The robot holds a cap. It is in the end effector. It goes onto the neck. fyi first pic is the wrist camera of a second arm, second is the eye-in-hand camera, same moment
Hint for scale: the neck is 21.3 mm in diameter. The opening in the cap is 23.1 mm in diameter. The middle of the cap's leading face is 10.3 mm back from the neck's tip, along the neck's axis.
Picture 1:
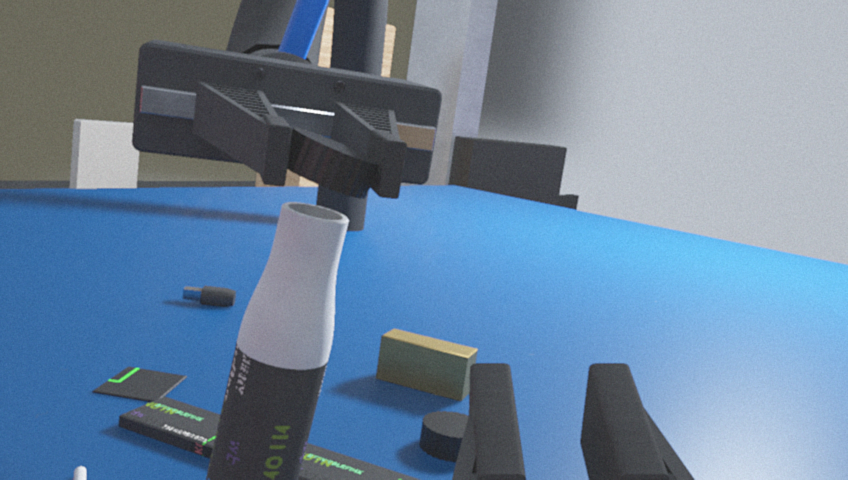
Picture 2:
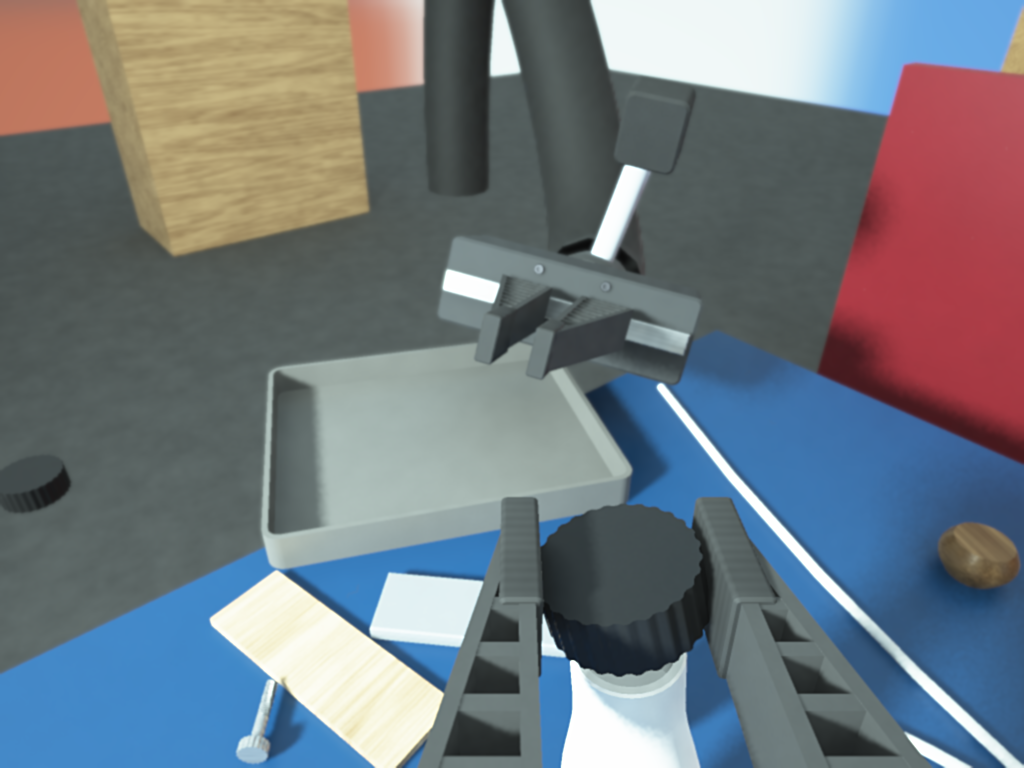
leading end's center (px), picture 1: [322, 179]
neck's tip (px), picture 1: [315, 211]
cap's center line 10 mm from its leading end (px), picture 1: [335, 150]
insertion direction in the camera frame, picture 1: [-0.26, 0.95, 0.19]
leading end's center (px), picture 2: [626, 607]
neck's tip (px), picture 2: [627, 646]
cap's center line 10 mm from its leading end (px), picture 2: [616, 565]
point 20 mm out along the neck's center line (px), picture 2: [625, 564]
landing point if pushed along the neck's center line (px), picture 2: [627, 647]
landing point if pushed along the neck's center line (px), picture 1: [315, 211]

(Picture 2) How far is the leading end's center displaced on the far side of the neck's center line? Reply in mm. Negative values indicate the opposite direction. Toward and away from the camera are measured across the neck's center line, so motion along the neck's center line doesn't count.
-0.3

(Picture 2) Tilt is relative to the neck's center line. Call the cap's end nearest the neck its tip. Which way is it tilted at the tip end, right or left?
right

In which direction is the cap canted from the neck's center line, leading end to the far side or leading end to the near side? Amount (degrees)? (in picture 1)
1 degree to the near side

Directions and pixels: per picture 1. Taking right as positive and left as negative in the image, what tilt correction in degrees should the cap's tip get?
9°

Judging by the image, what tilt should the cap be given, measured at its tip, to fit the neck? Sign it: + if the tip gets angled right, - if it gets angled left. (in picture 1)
9°

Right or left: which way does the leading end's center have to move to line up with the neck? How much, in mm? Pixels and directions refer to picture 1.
0.1 mm right
